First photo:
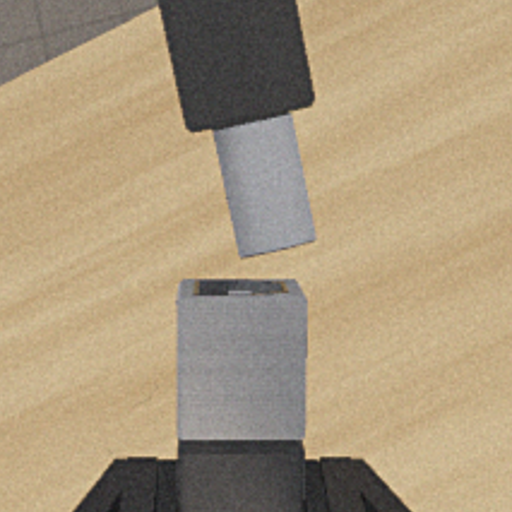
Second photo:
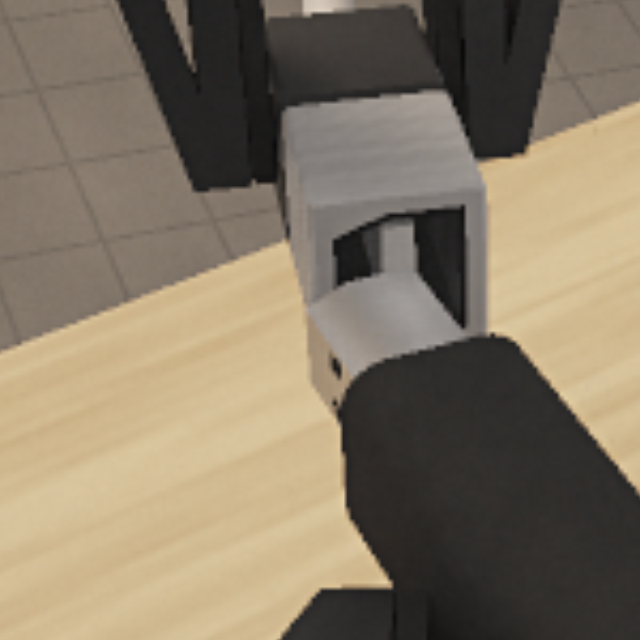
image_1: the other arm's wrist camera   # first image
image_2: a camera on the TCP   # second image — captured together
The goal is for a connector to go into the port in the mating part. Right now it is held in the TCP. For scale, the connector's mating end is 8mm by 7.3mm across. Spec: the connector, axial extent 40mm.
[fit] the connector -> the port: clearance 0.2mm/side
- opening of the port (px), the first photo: (240, 287)
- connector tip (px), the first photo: (276, 246)
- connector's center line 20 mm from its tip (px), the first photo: (232, 31)
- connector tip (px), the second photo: (359, 330)
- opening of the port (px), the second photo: (401, 274)
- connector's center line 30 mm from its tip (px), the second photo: (559, 607)
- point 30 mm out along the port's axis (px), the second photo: (494, 561)
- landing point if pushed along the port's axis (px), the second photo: (350, 299)
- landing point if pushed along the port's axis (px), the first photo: (276, 285)

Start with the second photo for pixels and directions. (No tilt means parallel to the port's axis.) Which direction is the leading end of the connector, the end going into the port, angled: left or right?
left

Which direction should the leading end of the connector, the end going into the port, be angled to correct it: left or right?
right

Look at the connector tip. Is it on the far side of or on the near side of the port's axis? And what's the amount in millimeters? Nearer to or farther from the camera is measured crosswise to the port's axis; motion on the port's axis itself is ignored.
far side, 1 mm

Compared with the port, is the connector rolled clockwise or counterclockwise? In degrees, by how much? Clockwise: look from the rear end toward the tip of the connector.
0°

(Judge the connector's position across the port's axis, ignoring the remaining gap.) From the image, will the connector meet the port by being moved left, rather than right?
No

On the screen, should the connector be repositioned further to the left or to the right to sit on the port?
It should be repositioned further to the right.

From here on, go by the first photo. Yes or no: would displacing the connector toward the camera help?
Yes

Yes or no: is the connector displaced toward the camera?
No
